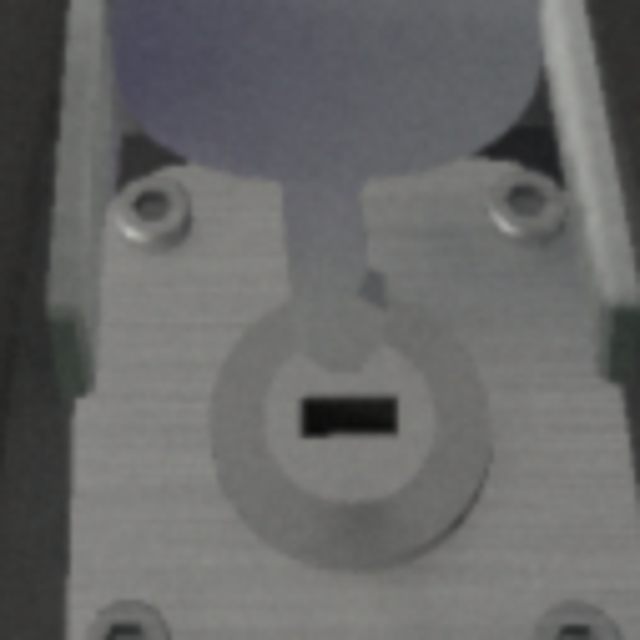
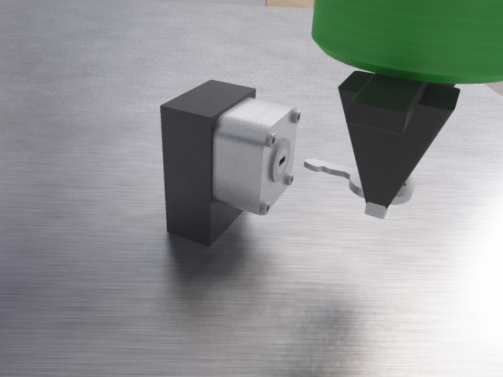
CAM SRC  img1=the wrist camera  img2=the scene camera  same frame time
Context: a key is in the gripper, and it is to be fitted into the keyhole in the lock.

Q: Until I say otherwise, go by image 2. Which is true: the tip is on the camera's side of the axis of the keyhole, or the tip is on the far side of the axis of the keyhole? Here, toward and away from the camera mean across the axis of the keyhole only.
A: Camera's side
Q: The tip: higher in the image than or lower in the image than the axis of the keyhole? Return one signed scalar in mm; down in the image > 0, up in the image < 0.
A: -1.8
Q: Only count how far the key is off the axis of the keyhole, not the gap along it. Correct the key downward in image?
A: Yes
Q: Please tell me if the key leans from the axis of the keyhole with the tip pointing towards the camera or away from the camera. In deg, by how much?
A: 1° away
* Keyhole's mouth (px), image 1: x=349, y=417
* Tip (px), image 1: x=343, y=354
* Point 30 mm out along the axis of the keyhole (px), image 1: x=329, y=160
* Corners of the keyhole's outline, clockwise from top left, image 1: x=300, y=397, x=397, y=396, x=399, y=437, x=300, y=437
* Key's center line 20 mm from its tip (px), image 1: x=333, y=176
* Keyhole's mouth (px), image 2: x=282, y=160
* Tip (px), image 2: x=304, y=162
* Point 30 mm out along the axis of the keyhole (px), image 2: x=343, y=176
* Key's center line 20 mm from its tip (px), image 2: x=346, y=173
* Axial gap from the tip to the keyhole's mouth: 11.1 mm
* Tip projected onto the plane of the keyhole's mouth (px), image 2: x=282, y=157
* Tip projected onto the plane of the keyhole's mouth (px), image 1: x=350, y=443
